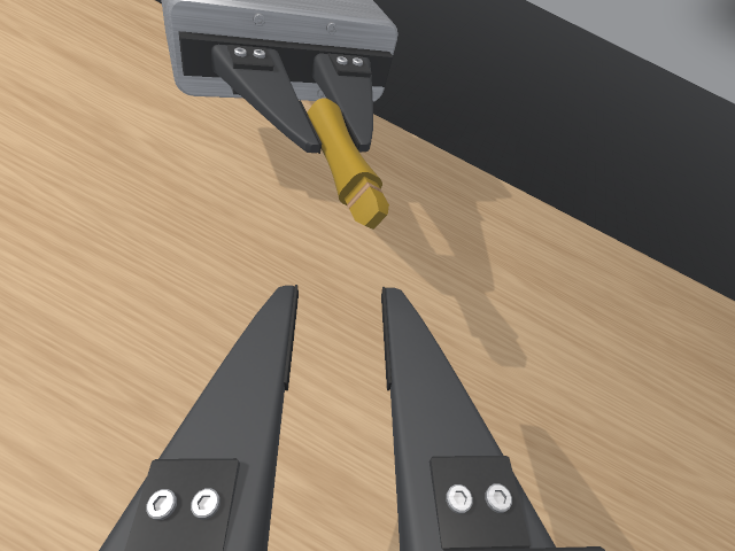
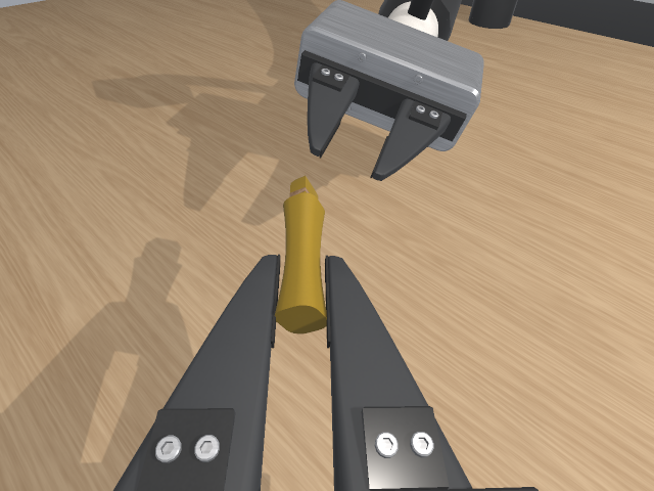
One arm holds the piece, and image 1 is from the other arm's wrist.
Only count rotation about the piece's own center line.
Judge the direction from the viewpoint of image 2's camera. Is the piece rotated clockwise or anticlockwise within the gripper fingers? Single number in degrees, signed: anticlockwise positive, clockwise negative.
29.5
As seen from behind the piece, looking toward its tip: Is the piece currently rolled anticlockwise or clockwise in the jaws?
Anticlockwise
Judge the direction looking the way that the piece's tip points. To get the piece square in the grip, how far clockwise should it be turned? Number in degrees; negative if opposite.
29.5
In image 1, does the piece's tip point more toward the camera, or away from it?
Toward
